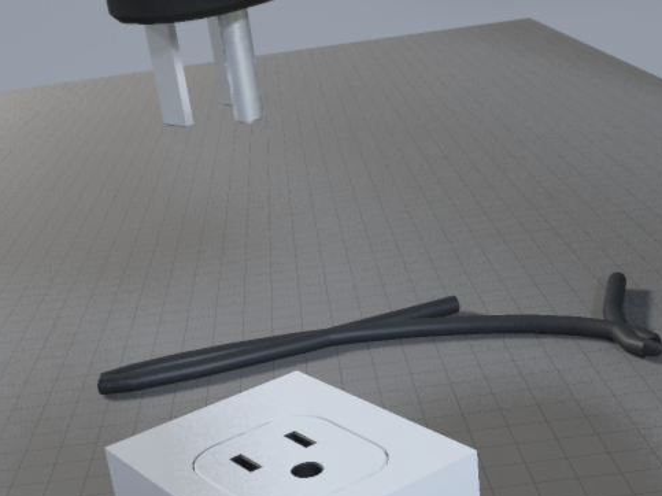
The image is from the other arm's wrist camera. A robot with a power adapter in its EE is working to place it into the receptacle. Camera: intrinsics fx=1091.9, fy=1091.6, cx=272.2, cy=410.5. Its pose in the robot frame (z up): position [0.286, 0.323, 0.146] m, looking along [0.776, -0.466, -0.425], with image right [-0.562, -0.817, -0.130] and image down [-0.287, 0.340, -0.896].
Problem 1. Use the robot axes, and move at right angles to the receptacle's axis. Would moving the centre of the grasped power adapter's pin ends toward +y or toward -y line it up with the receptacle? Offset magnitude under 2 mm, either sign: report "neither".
neither
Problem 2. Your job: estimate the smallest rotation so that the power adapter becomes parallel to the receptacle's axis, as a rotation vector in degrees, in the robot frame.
[3, 1, 0]
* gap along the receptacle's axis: 63 mm
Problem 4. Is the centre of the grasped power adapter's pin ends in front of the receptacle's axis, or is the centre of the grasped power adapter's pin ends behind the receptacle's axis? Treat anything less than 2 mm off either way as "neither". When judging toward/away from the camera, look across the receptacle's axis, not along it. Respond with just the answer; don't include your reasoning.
behind
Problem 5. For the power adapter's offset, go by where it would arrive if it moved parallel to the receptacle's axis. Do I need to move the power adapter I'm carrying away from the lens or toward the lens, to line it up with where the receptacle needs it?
I need to move it toward the lens.
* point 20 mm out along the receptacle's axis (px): [274, 361]
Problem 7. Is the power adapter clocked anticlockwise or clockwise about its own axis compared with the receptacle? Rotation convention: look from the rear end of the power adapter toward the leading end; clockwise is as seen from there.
anticlockwise
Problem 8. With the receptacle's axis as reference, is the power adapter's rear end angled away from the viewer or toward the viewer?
toward
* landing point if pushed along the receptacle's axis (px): [276, 450]
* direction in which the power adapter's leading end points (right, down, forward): [0.15, 0.87, 0.46]
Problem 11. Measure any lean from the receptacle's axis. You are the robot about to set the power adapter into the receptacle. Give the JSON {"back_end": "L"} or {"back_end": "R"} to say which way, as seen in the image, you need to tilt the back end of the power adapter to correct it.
{"back_end": "R"}
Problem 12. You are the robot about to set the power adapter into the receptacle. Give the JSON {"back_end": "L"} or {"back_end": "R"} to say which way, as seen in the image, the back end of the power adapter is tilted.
{"back_end": "L"}
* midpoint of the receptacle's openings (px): [288, 459]
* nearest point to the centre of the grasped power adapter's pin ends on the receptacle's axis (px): [240, 120]
